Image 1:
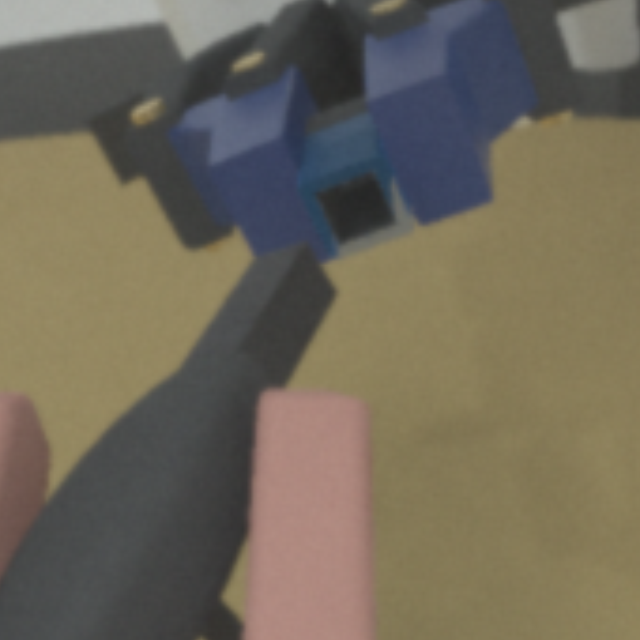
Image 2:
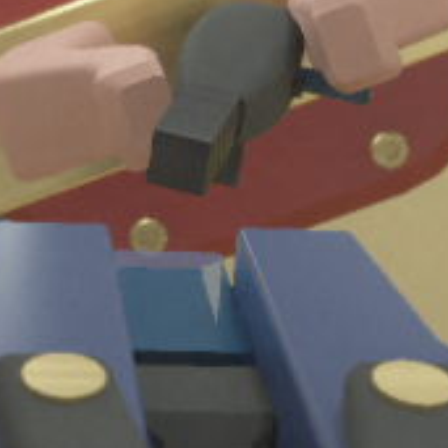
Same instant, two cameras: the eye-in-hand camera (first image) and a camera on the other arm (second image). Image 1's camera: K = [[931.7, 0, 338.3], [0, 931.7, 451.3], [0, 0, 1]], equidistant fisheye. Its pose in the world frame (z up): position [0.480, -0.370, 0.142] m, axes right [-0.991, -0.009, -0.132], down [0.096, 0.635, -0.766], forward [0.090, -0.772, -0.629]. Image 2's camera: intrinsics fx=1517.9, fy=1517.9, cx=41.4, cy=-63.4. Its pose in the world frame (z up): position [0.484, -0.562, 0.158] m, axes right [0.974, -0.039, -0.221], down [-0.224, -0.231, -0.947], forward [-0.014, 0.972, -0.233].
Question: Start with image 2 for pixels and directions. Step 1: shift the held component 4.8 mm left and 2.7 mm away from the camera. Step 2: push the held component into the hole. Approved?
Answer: Not yet. Swing the held component's tail end 19° left and 8° towards the camera, pivoting on its leading end. Roll it 5° clockwise, as seen from its tail end. Then make that move, and slide it straight in.
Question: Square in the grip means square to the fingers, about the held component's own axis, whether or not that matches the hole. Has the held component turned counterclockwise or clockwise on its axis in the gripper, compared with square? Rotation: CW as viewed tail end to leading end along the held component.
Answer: counterclockwise
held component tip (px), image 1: (297, 273)
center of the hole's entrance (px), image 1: (356, 209)
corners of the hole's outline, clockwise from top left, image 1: (316, 194), (373, 172), (395, 224), (340, 244)
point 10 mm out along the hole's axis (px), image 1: (357, 252)
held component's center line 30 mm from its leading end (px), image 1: (126, 555)
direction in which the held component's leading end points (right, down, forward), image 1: [0.32, -0.70, 0.64]
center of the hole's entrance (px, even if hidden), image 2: (158, 306)
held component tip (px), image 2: (178, 163)
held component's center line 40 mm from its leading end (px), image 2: (257, 42)
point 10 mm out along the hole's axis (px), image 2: (144, 248)
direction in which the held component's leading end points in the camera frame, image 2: [-0.31, 0.20, -0.93]
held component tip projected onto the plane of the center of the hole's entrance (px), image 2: (209, 258)
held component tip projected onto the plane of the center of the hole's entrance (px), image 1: (306, 187)
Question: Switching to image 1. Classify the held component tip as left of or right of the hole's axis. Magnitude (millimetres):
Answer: left, 5.1 mm
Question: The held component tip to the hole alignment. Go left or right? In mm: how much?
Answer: right, 5.1 mm
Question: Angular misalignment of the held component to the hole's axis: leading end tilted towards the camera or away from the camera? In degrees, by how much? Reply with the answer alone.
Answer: towards, 10°
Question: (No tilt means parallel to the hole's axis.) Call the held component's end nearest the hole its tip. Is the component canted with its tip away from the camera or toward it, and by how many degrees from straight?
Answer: Tip toward the camera, 10°
